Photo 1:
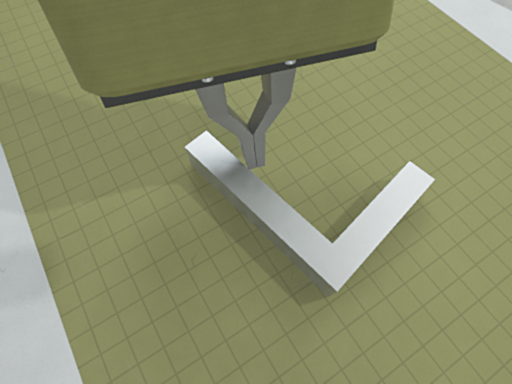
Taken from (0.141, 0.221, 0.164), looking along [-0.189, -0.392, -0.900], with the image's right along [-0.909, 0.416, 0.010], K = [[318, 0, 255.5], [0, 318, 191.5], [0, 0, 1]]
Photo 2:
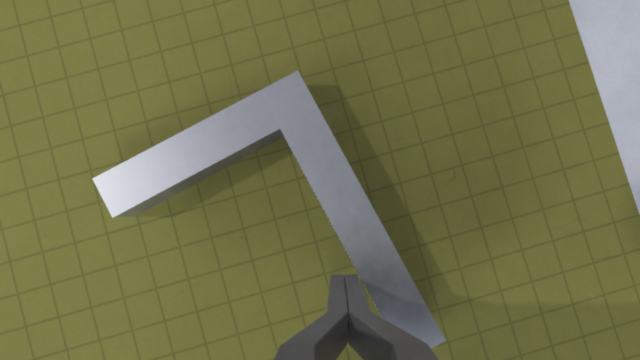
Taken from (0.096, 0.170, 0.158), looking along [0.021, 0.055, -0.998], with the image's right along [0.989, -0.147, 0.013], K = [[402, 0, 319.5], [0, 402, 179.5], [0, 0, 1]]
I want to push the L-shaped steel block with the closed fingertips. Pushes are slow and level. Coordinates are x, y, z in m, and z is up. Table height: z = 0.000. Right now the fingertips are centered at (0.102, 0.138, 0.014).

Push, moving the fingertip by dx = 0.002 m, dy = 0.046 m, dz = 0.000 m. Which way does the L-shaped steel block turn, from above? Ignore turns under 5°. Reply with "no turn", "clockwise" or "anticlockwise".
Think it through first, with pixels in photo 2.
The push goes from (343, 289) to (329, 162).
In photo 2, it goes mostly up.
The center of mass is at (290, 191).
The push's line passes right of the center of mass.
Pushing up, right of the center of mass, turns it counterclockwise.
Answer: anticlockwise

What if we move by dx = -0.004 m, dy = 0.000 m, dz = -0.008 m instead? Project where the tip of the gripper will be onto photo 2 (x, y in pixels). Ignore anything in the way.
(331, 286)

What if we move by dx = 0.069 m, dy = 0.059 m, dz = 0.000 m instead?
(505, 98)

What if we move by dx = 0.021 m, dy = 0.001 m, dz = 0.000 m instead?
(402, 278)
